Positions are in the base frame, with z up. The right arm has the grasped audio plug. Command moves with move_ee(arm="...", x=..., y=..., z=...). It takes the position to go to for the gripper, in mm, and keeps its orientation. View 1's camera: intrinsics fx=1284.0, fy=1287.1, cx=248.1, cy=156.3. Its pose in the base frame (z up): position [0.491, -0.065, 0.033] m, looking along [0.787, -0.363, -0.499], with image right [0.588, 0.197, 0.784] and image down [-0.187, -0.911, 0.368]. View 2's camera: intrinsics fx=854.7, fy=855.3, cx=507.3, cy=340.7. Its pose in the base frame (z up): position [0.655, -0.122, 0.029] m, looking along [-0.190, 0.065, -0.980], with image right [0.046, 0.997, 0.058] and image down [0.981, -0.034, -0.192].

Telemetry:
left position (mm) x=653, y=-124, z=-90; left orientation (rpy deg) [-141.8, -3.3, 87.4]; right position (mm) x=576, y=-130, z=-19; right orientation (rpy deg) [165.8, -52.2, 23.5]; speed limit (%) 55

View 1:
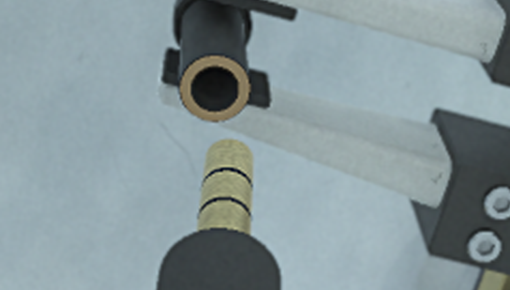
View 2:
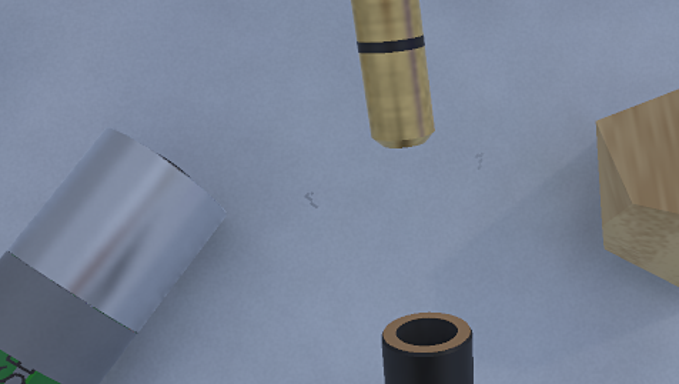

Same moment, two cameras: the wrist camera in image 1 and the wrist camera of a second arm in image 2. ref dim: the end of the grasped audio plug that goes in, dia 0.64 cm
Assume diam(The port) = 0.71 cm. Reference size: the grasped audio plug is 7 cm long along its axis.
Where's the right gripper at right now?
x=576, y=-130, z=-19
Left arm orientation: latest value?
[-141.8, -3.3, 87.4]
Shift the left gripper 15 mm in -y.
move_ee(arm="left", x=653, y=-139, z=-90)
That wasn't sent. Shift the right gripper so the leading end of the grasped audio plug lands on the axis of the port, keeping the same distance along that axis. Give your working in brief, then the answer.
Now at x=576, y=-130, z=-19
Move by x=-1, y=1, z=-1
x: 576 - 1 = 575
y: -130 + 1 = -129
z: -19 - 1 = -20
Answer: move_ee(arm="right", x=575, y=-129, z=-20)
